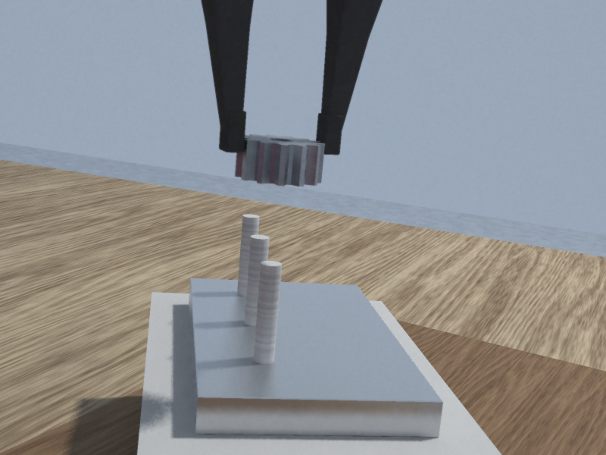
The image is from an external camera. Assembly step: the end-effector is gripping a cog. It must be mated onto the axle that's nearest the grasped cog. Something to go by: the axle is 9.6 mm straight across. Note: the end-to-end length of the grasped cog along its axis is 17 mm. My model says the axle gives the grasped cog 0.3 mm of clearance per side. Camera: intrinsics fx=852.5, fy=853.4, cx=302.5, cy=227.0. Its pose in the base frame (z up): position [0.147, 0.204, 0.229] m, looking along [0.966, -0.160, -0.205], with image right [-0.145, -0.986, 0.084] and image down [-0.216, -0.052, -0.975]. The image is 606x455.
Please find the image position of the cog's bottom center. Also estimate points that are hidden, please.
(278, 178)

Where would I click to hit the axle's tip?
(271, 263)

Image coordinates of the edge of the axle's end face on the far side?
(271, 260)

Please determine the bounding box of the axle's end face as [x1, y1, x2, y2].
[260, 260, 281, 266]

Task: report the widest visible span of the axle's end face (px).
21 px

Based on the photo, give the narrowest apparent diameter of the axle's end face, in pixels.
5 px

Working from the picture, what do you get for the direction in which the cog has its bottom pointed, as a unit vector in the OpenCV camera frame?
[-0.09, 0.98, 0.20]

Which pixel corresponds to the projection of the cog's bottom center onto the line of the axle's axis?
(278, 178)

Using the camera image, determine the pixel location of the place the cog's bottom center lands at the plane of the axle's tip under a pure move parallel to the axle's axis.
(271, 263)

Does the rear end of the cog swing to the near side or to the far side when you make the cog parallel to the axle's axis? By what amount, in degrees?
0°

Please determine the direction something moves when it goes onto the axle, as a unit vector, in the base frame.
[0.00, 0.00, -1.00]

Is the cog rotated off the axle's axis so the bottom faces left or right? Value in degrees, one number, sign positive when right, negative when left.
0

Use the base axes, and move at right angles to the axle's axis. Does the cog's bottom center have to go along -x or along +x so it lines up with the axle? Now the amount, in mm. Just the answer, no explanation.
-x, 0.3 mm

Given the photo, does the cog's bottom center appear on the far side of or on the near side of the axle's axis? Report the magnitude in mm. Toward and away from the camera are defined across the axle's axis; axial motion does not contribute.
Far side, 0.3 mm

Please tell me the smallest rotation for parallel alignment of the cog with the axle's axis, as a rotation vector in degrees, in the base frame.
[0, 0, 0]
